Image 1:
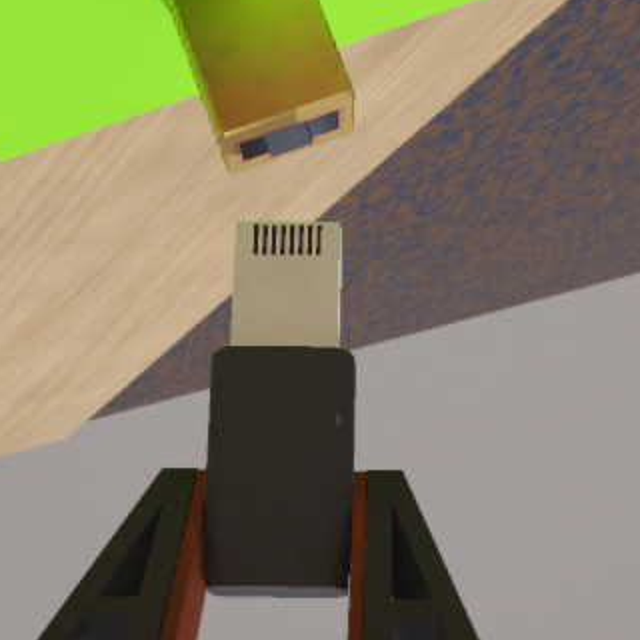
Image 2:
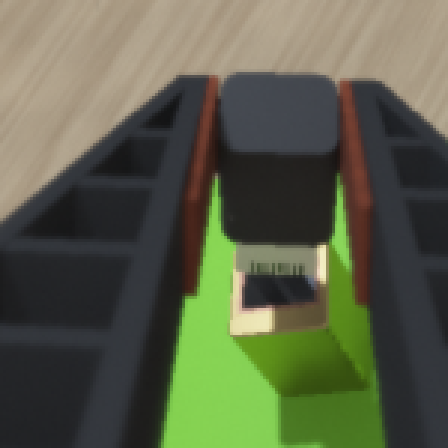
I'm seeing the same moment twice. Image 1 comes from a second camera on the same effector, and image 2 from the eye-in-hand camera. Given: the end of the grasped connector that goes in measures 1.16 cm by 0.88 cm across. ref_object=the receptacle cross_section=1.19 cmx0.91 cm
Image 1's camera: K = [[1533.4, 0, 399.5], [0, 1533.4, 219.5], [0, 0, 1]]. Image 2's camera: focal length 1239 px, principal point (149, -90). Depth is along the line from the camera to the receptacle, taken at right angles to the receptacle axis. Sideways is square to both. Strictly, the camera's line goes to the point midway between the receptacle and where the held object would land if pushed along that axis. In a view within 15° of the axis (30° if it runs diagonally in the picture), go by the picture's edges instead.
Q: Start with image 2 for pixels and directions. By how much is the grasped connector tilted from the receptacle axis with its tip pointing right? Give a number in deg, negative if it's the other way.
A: -15
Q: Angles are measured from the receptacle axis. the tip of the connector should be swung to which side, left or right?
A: right
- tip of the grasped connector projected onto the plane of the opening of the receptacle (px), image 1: (257, 143)
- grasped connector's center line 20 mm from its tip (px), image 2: (277, 189)
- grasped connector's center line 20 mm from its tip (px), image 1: (283, 403)
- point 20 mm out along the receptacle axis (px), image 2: (229, 217)
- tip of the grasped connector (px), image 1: (289, 230)
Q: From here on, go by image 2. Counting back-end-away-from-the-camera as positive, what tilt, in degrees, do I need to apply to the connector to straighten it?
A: 16 degrees
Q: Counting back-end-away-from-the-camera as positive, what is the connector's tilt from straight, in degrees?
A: -16 degrees
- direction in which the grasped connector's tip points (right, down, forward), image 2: [0.07, 0.65, 0.76]
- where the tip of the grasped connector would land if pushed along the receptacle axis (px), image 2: (302, 289)
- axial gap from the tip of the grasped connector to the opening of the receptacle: 10.9 mm
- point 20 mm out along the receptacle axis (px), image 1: (349, 294)
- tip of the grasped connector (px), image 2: (276, 253)
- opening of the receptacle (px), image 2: (278, 284)
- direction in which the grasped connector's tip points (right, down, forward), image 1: [0.01, -0.94, 0.33]
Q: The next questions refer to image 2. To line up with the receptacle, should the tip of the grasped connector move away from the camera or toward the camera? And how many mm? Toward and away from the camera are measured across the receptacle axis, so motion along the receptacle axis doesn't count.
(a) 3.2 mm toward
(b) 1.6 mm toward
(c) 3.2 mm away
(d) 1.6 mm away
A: c
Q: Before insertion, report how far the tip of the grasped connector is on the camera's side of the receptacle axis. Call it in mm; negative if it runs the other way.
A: 3.2
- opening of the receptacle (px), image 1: (290, 135)
